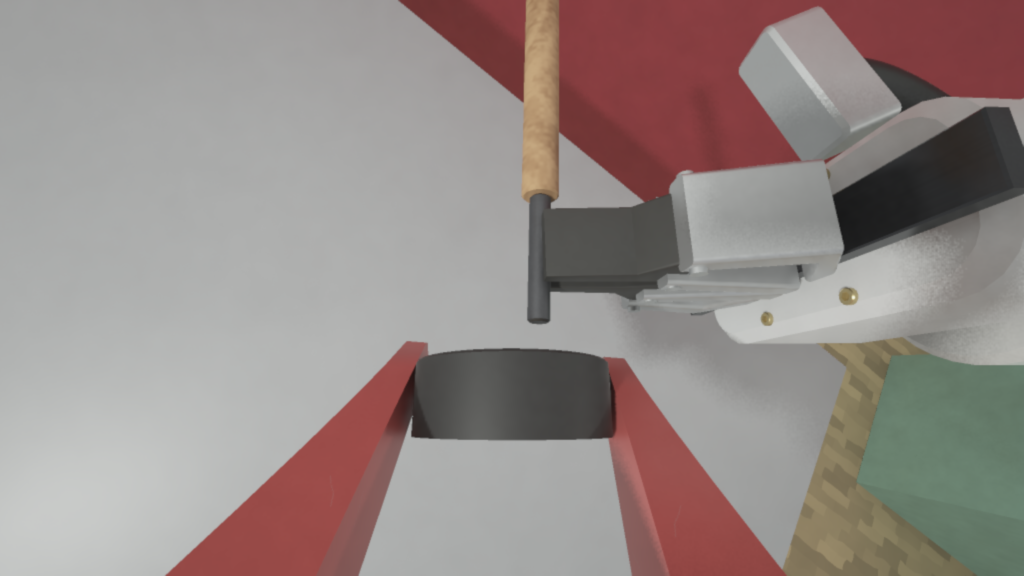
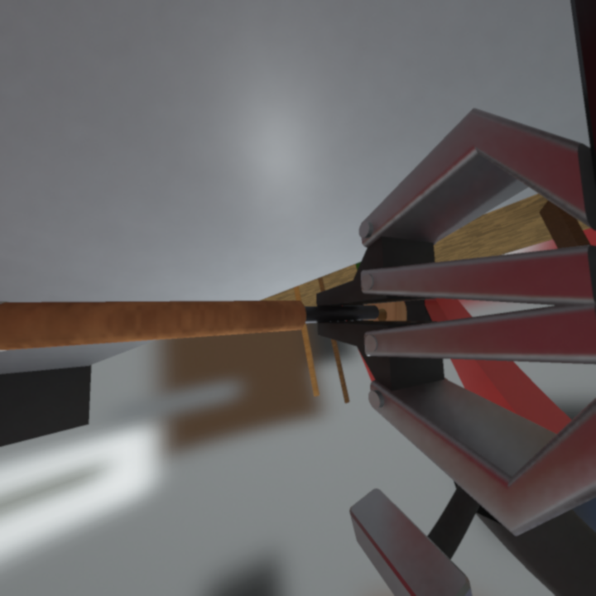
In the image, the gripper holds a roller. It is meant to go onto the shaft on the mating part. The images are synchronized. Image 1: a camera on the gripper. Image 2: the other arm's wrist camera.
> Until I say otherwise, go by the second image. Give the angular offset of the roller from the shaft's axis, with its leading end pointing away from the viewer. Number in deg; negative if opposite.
1.3
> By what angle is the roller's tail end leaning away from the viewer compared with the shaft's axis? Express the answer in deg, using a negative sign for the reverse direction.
-1.3
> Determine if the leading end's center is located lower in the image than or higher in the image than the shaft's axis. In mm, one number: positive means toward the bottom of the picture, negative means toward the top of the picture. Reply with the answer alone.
2
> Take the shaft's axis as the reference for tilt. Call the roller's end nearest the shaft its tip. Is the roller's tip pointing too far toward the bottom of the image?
No
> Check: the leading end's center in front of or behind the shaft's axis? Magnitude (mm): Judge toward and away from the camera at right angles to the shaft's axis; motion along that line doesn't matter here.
8 mm behind
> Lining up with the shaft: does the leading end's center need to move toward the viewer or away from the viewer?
Toward
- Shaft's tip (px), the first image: (538, 322)
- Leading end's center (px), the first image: (512, 363)
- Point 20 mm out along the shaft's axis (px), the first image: (537, 392)
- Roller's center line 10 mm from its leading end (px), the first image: (512, 399)
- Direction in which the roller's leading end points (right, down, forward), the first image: [0.00, -0.95, 0.31]
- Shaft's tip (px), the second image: (374, 312)
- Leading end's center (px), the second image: (381, 315)
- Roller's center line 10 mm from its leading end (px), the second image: (395, 315)
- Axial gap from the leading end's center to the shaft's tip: 12 mm
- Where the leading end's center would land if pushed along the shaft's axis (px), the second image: (364, 315)
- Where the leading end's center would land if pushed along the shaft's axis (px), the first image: (513, 320)
